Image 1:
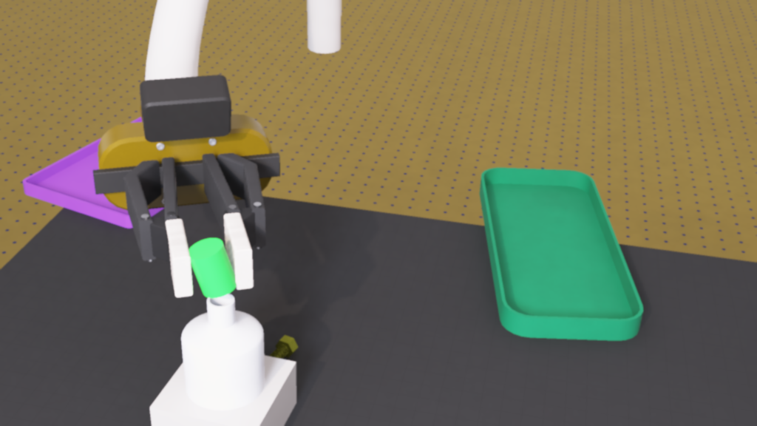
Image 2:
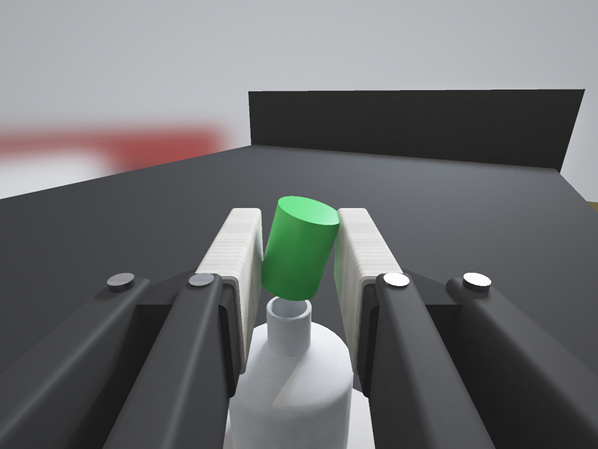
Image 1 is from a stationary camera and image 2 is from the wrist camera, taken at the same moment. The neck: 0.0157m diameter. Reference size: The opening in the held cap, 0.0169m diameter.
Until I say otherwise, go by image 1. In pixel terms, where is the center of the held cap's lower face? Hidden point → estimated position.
[220, 287]
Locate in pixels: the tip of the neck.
[220, 299]
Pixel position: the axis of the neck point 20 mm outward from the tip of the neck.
[219, 270]
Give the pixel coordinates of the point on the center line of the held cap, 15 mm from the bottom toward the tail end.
[212, 266]
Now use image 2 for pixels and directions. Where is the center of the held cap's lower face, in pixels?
[288, 282]
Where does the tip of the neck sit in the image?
[288, 306]
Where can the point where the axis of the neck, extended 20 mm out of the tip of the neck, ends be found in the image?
[288, 254]
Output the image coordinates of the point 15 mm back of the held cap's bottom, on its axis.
[299, 244]
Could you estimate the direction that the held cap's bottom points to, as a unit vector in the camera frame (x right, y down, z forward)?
[-0.26, 0.89, 0.39]
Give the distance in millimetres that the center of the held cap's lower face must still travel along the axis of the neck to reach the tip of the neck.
9 mm
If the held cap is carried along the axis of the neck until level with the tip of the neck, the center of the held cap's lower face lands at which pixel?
[288, 304]
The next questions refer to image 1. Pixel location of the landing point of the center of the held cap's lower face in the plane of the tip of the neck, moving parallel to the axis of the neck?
[221, 300]
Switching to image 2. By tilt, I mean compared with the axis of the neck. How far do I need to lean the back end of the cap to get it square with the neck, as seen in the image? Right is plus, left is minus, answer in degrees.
-15°
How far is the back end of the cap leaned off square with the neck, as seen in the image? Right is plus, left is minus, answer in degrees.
15°
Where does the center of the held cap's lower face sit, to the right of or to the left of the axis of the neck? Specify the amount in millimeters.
0 mm
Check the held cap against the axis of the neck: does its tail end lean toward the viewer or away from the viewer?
Toward
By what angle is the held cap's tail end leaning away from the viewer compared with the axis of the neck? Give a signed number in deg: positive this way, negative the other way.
-2
